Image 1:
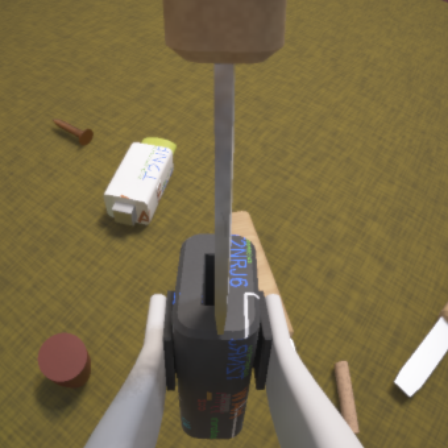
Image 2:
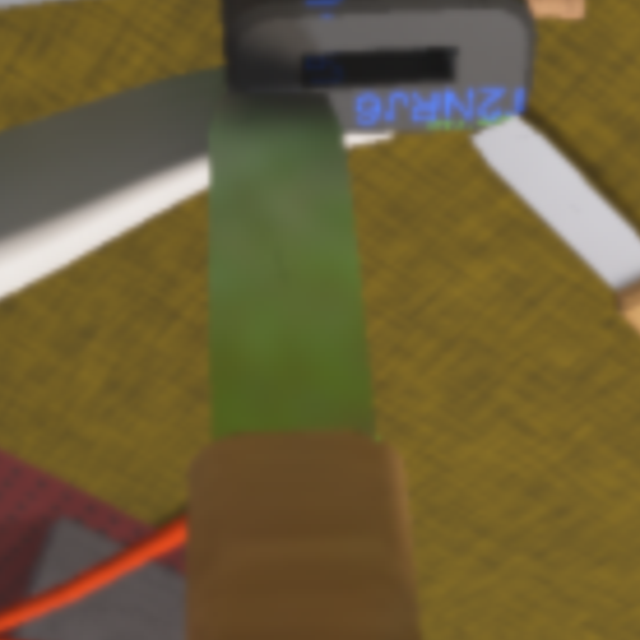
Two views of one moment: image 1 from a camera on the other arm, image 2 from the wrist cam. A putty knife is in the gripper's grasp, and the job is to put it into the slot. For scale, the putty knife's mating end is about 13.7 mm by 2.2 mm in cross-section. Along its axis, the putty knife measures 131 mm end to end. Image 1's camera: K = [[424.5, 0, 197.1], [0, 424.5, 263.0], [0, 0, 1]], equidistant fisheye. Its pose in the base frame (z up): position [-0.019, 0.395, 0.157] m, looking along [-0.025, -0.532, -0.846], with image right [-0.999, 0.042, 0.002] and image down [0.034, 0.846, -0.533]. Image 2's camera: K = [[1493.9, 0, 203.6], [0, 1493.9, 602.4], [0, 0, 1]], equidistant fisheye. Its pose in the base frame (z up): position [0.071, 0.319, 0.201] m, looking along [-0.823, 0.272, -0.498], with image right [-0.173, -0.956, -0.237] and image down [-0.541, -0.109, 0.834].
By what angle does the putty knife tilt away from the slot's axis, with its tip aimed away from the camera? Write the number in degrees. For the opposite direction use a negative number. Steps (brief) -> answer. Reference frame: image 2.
If it were straight, the putty knife would be seen about 37° from end-on
It's seen about 36° from end-on
Its rear end leans 37 - 36 = 1° towards the camera, so its tip points away from the camera
Answer: +1
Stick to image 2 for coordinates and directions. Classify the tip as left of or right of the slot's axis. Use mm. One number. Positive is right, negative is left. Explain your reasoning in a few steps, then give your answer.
Tip at (273, 96), slot at (379, 68)
Gap along the axis ≈ 1.3 mm
Pushed straight in, it lands at (273, 89)
Its miss has a component of 108.1 px left
Scale that way ≈ 9.5 px/mm
Offset = 108.1 / 9.5 = 11.4 mm
Answer: -11.4
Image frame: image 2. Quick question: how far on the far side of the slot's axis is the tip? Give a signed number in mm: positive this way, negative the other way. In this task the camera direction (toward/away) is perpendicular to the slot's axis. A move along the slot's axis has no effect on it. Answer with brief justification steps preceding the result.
Image 2: tip at (273, 96), slot at (379, 68)
Image 1: tip at (222, 312), slot at (213, 277)
Let g be the gap along the axis, d the offset away from image 2's camera, and s the offset to the right in image 2
s ≈ -11.4 mm
In image 2 it looks 0.9 mm out along the axis: 0.6 g + 0.8 d + 0.05 s = 0.9
In image 1 it looks 1.8 mm across the axis (right is positive): 1.0 d - 0.09 s = 1.8
Solving: g = 1.4 mm, d = 0.8 mm
Answer: +0.8
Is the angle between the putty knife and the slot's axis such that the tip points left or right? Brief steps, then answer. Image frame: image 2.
Tip at (273, 96)
50 mm back along its center line: (294, 459)
If it were straight, that would be at (311, 465)
The difference has a component of 16.2 px left
At about 12.13 px/mm, that's 16.2 / 12.13 = 1.3 mm
Its rear end leans asin(1.3 / 50) = 1° that way, so its tip points right
Answer: Right
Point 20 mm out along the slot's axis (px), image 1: (215, 202)
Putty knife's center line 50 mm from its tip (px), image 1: (225, 57)
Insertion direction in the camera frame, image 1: [0.01, 0.74, 0.67]
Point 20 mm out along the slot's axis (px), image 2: (402, 190)
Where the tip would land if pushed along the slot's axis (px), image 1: (222, 316)
